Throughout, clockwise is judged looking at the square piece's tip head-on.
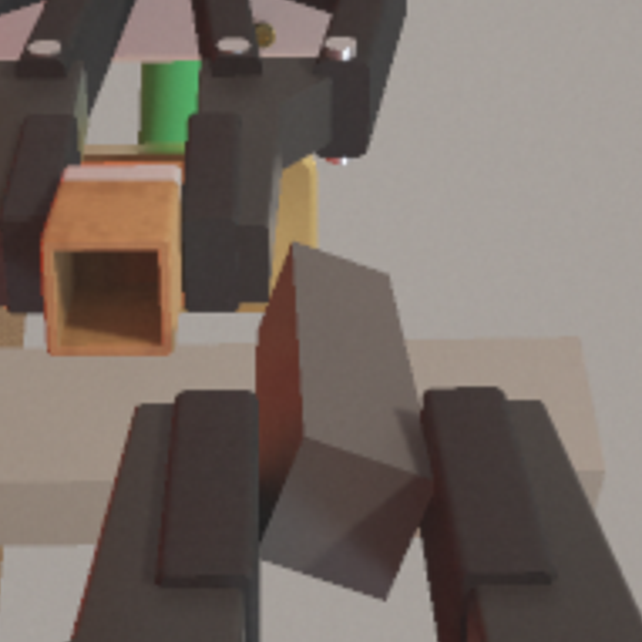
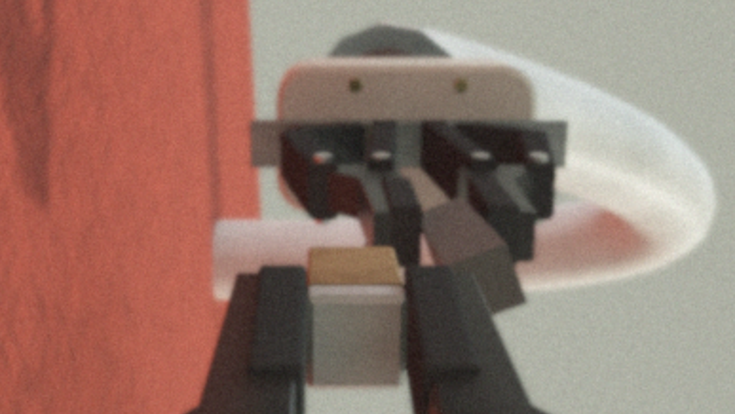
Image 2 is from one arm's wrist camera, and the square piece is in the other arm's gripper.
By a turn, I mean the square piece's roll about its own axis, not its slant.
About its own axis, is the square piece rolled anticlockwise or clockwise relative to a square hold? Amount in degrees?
Anticlockwise, 21°
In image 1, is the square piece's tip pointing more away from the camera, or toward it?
Away
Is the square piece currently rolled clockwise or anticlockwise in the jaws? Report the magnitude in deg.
Anticlockwise, 21°
